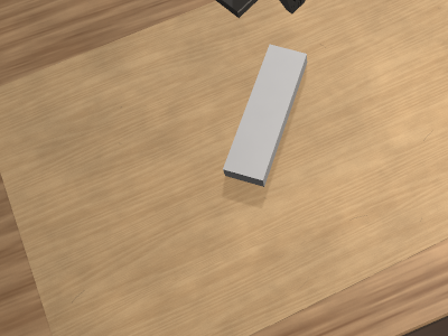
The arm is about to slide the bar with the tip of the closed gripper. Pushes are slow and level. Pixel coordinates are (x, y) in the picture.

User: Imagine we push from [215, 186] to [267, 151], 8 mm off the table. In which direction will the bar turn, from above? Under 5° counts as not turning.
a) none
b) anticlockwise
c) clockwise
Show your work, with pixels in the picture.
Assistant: In the picture, it goes mostly right.
The center of mass is at [267, 113].
The push's line passes below the center of mass.
Pushing right, below the center of mass, turns it counterclockwise.
Answer: b
